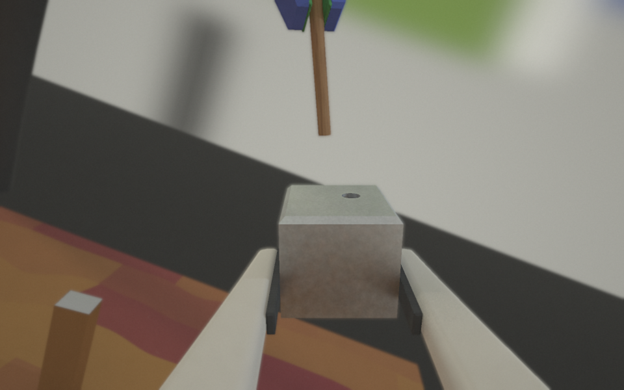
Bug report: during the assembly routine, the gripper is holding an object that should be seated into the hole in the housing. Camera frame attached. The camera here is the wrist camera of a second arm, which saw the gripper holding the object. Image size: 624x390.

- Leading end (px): [324, 135]
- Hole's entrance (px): [351, 195]
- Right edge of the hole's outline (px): [360, 195]
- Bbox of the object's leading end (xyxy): [318, 134, 331, 136]
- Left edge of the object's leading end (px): [318, 135]
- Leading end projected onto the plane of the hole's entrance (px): [324, 170]
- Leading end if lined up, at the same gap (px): [352, 150]
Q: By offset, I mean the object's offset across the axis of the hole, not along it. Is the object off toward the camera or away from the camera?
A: away from the camera
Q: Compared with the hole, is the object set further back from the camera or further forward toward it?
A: Further back
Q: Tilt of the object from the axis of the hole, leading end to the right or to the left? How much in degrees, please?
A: Right, 4.6 degrees
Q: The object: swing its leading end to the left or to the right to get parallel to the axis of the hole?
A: Left
